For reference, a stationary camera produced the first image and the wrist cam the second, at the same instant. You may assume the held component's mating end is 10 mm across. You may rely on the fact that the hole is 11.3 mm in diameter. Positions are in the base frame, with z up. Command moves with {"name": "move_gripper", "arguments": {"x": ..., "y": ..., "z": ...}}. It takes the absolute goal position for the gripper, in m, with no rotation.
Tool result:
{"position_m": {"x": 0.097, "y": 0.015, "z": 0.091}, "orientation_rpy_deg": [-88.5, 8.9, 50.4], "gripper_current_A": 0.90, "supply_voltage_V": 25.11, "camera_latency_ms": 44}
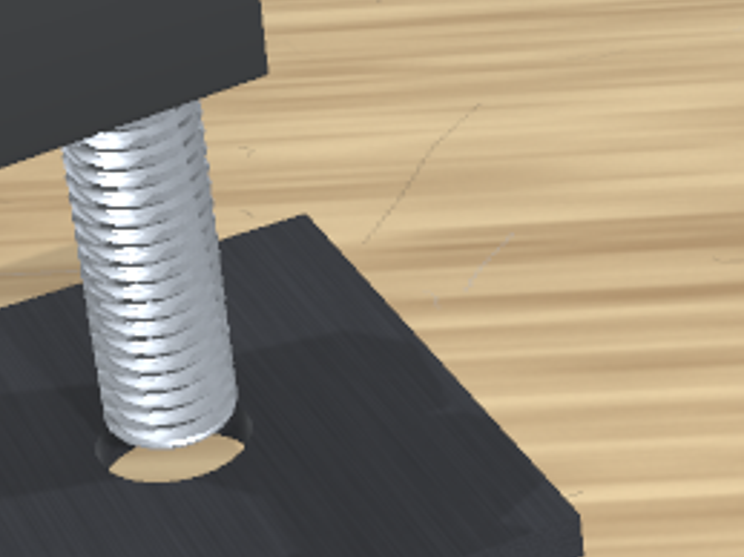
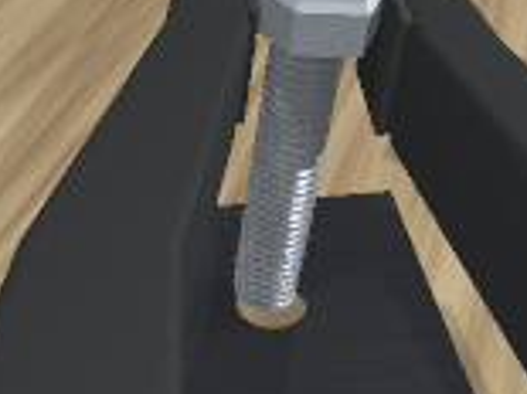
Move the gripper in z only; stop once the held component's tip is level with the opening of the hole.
{"name": "move_gripper", "arguments": {"x": 0.097, "y": 0.015, "z": 0.089}}
